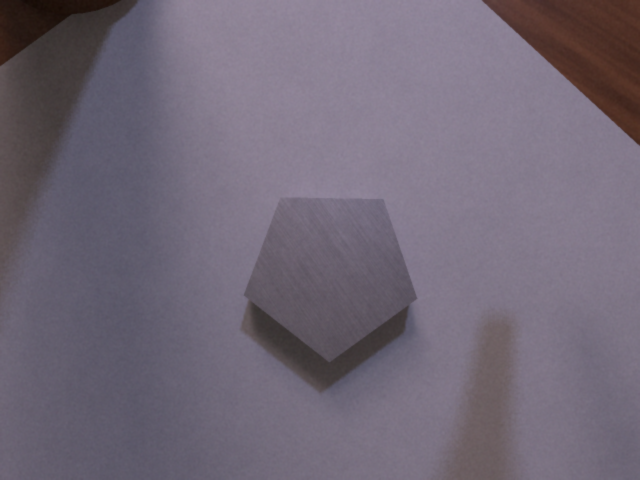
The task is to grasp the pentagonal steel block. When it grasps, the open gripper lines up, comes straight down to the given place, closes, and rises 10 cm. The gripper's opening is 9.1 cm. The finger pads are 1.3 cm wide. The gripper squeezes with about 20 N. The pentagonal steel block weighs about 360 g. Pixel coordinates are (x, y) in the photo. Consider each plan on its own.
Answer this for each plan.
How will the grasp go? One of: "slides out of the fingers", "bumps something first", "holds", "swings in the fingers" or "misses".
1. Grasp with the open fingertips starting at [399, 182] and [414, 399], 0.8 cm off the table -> slides out of the fingers
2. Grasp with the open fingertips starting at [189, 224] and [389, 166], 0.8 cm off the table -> slides out of the fingers
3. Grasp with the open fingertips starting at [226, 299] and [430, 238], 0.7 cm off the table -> holds
